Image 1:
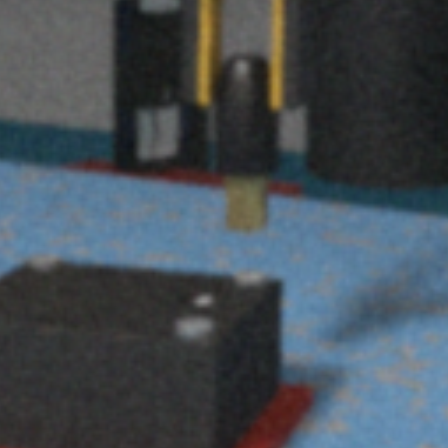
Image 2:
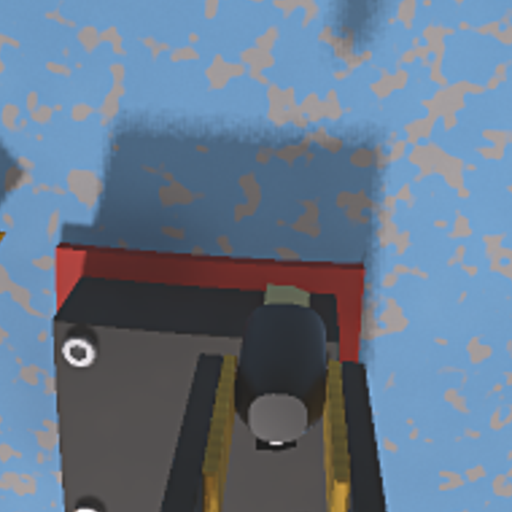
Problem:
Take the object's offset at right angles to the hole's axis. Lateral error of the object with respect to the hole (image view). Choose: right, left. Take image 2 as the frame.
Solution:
Right
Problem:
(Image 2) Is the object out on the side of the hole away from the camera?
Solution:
No
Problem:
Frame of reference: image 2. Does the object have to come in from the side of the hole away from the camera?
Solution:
No
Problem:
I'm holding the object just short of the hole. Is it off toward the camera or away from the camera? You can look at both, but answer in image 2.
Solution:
It's off toward the camera.
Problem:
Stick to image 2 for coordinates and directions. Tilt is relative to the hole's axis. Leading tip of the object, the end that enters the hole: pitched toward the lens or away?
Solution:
Toward the lens
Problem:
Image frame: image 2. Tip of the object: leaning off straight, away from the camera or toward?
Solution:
Toward
